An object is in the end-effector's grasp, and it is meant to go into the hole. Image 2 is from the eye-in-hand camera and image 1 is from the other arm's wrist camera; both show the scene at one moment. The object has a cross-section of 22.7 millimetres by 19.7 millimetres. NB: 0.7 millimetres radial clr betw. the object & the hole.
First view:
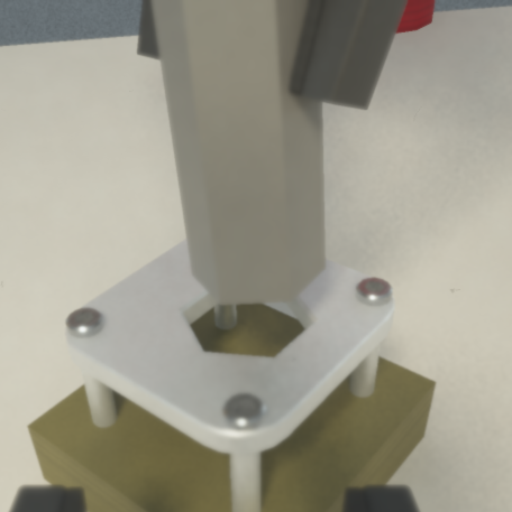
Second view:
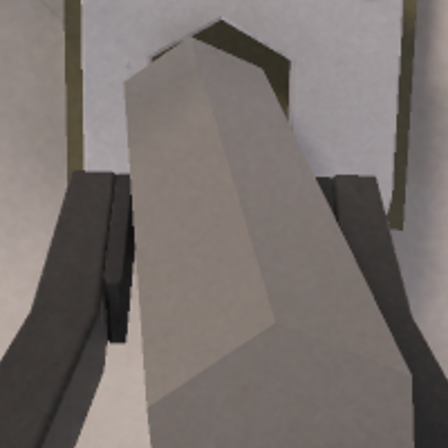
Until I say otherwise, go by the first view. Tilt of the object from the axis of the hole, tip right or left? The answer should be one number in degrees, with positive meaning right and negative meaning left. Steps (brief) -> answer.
Tip at [257, 271]
30 mm back along its center line: [242, 93]
If it were straight, that would be at [257, 98]
The difference has a component of 14.0 px left
At about 6.96 px/mm, that's 14.0 / 6.96 = 2.0 mm
Its rear end leans asin(2.0 / 30) = 4° that way, so its tip points right
Answer: 4

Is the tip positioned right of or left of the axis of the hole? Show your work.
Tip at [257, 271], hole at [247, 314]
Gap along the axis ≈ 11.5 mm
Pushed straight in, it lands at [258, 324]
Its miss has a component of 11.1 px right
Scale that way ≈ 5.5 px/mm
Offset = 11.1 / 5.5 = 2.0 mm
Answer: right

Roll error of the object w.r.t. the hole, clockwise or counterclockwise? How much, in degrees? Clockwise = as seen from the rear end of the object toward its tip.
counterclockwise, 5°

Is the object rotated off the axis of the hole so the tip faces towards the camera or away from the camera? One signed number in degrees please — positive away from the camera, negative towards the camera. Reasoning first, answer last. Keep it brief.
Tip at [257, 271]
30 mm back along its center line: [242, 93]
If it were straight, that would be at [257, 98]
The difference has a component of 6.2 px away from the camera
At about 2.65 px/mm, that's 6.2 / 2.65 = 2.3 mm
Its rear end leans asin(2.3 / 30) = 4° that way, so its tip points towards the camera
Answer: -4

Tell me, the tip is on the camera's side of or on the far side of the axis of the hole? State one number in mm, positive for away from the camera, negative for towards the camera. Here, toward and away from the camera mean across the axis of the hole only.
-2.8

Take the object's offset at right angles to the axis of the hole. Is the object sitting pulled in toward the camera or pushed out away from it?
Pulled in toward the camera, 2.8 mm.
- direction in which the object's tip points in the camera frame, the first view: [0.11, 0.81, 0.58]
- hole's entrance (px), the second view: [220, 99]
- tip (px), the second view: [196, 113]
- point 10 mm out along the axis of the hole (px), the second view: [219, 117]
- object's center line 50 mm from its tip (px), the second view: [232, 253]
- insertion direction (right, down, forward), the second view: [-0.01, -0.29, 0.96]
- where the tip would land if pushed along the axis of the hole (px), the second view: [198, 93]
